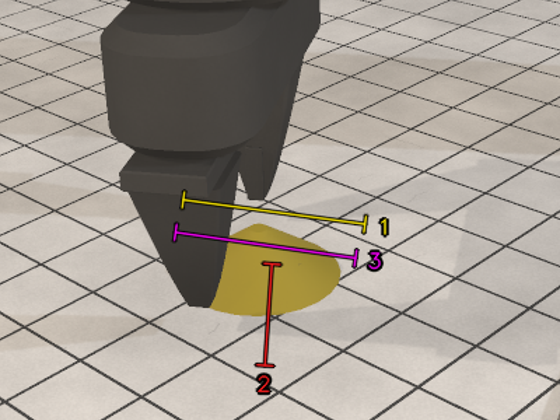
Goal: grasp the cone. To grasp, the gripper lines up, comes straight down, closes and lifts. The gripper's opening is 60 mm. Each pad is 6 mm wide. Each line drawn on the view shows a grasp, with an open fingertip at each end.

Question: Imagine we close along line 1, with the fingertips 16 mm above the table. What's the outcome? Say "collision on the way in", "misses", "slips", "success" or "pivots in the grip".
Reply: misses
